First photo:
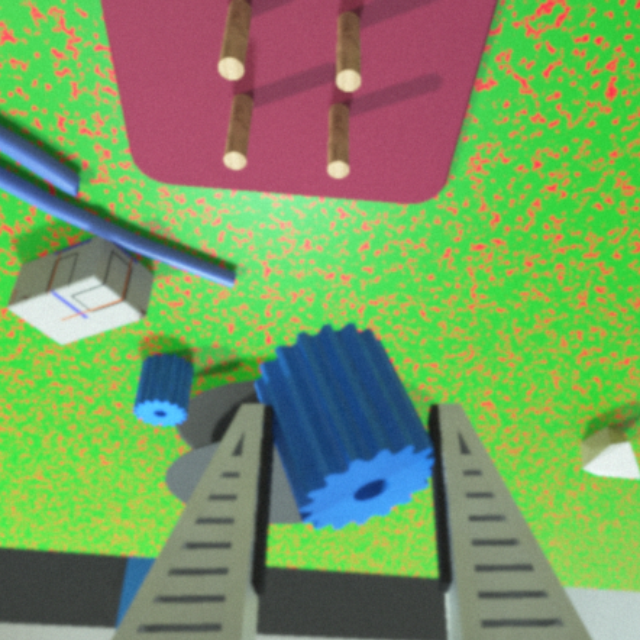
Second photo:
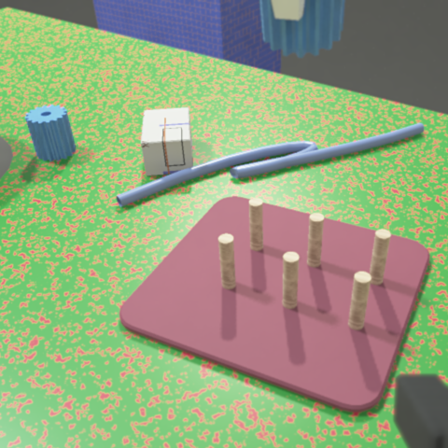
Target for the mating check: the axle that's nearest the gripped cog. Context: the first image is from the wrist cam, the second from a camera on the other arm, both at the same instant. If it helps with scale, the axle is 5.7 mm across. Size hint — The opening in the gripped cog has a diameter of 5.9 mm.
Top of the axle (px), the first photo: (348, 80)
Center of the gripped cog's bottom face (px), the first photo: (319, 368)
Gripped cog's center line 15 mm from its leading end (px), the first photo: (351, 441)
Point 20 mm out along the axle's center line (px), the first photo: (348, 137)
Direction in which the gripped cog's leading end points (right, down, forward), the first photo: [-0.37, -0.74, 0.56]
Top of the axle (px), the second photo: (291, 256)
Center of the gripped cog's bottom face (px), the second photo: (302, 30)
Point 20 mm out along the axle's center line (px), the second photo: (292, 212)
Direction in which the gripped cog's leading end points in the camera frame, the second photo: [0.08, 0.50, 0.86]
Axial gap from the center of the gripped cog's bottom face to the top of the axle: 79.3 mm
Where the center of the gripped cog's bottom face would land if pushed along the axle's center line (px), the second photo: (294, 248)
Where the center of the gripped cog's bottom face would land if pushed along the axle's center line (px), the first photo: (327, 81)
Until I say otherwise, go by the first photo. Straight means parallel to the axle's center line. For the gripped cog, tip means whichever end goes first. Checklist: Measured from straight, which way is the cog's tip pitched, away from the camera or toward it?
The tip is pitched 4° away from the camera.
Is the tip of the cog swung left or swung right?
It's swung left.
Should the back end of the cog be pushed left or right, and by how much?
Left, 20°
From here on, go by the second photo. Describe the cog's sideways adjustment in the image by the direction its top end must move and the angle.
Right, 2°
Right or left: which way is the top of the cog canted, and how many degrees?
Left, 2 degrees
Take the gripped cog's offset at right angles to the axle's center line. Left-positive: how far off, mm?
-1.2 mm
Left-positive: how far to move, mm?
1.2 mm
